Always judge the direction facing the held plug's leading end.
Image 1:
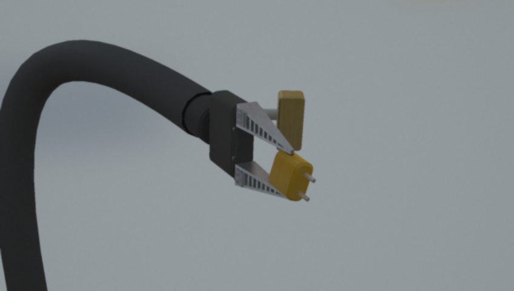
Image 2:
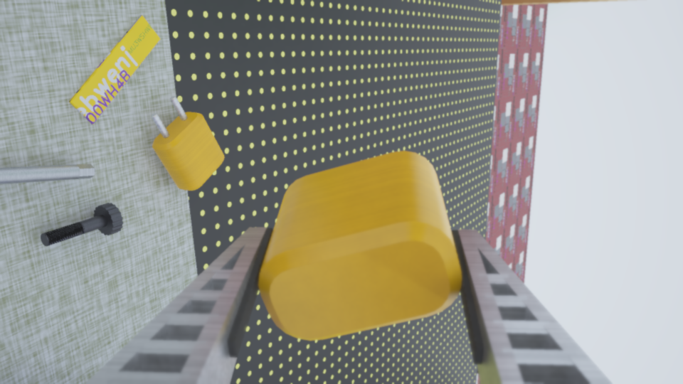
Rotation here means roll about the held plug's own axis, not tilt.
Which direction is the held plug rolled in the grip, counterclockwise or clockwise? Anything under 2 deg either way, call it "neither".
clockwise

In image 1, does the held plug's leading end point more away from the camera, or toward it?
toward
